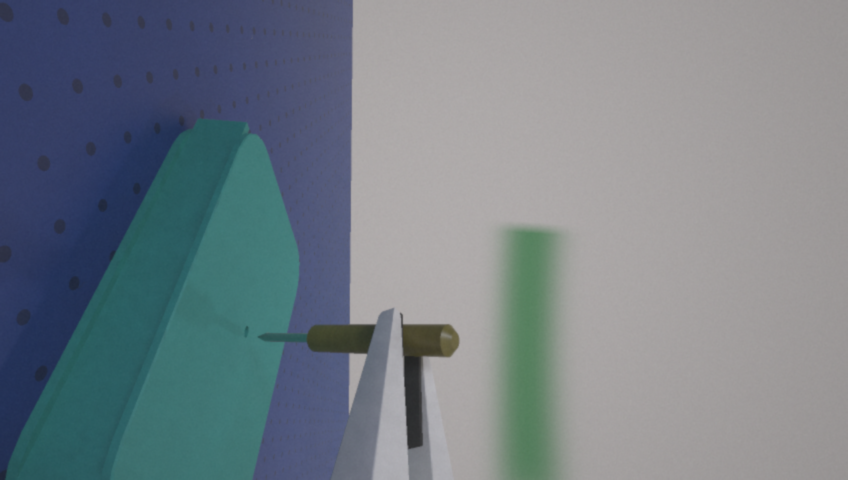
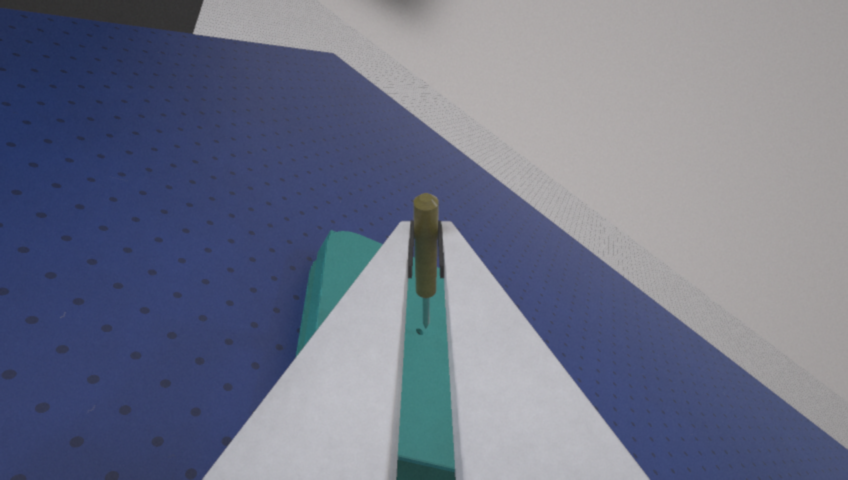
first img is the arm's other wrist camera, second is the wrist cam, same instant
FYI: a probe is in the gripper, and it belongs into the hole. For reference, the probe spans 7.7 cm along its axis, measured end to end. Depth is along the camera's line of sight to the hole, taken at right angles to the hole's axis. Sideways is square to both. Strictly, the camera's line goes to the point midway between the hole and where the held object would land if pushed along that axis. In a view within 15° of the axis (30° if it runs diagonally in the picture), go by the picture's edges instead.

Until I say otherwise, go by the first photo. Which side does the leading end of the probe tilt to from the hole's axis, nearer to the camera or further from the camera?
Further
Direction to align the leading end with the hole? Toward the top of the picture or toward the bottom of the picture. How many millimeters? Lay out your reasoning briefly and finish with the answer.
Leading end at x=257, y=337, hole at x=246, y=331
Gap along the axis ≈ 4.1 mm
Pushed straight in, it lands at x=245, y=336
Its miss has a component of 4.5 px toward the bottom of the picture
Scale that way ≈ 3.02 px/mm
Offset = 4.5 / 3.02 = 1.5 mm
Answer: 1.5 mm up
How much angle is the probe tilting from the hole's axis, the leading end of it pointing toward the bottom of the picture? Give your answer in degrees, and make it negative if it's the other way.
+2
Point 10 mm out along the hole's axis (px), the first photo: x=275, y=333
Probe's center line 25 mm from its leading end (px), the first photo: x=309, y=338
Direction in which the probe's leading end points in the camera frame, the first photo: [-0.85, 0.11, 0.52]
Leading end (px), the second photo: x=425, y=328
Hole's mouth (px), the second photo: x=419, y=331
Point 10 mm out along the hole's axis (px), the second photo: x=431, y=317
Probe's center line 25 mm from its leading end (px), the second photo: x=425, y=294
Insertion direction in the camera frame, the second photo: [-0.52, 0.73, 0.44]
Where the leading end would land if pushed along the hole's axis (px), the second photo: x=421, y=334
